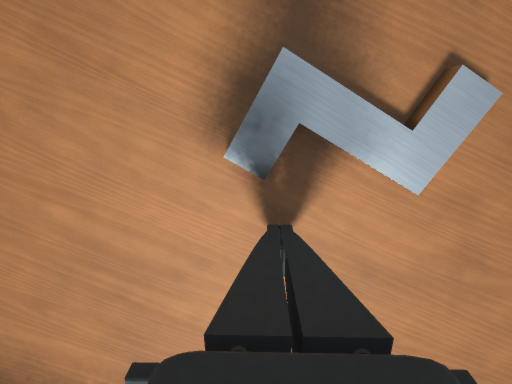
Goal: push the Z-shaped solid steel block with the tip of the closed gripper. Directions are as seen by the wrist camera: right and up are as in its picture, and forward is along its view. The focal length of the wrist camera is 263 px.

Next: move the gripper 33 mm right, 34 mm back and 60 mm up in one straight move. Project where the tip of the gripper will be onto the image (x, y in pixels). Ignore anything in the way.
(346, 134)

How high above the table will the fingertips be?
23 mm

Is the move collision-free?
Yes.

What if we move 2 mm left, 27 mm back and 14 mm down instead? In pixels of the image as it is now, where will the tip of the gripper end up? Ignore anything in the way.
(280, 269)
